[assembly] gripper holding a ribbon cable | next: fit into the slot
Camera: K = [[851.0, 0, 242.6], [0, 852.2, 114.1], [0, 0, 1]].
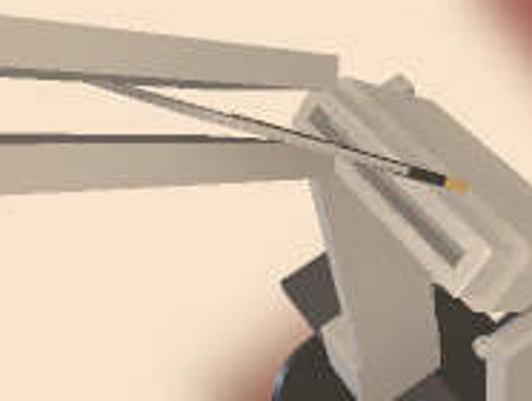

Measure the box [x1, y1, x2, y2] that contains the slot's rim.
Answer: [305, 104, 463, 268]
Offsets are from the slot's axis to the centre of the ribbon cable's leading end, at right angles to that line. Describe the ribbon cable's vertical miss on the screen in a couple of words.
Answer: Too far up
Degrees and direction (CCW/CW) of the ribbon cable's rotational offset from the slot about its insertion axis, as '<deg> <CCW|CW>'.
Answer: 24 CCW
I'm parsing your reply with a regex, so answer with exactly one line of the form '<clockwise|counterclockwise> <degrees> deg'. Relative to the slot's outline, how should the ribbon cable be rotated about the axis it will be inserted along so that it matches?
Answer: clockwise 24 deg
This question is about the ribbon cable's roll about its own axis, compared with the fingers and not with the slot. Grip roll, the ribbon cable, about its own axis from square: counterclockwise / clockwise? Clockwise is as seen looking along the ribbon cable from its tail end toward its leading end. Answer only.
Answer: clockwise
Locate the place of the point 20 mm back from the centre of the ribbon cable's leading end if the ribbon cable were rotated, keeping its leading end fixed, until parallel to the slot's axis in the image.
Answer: (237, 134)
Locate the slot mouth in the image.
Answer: (376, 179)
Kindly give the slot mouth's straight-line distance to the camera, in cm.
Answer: 9.6 cm
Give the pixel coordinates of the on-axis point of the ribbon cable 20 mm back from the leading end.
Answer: (238, 121)
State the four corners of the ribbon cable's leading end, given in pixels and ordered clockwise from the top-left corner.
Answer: (290, 129), (469, 182), (466, 193), (288, 138)
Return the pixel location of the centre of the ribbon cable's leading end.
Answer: (369, 158)
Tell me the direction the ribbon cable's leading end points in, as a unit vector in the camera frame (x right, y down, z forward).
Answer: [0.71, 0.20, 0.67]
